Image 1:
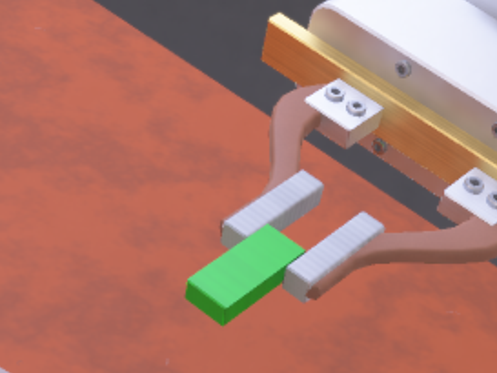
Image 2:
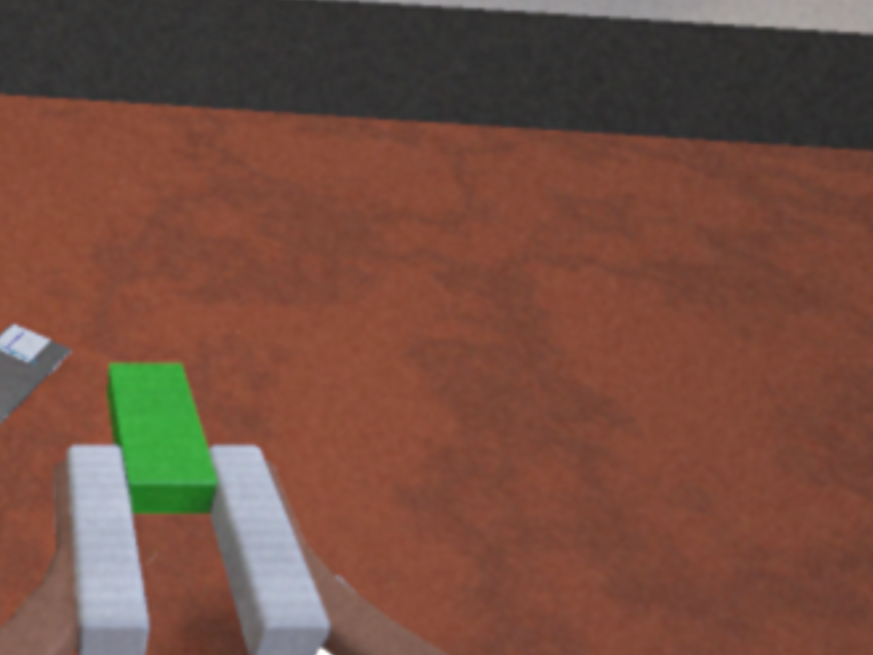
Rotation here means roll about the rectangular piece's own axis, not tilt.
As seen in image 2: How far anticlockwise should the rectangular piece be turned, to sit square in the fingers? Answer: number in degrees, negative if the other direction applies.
0.5
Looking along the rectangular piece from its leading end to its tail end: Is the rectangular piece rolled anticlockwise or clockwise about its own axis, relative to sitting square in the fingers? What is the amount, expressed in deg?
0.5° anticlockwise
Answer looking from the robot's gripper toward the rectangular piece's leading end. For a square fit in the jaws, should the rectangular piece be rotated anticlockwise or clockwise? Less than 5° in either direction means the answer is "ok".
ok
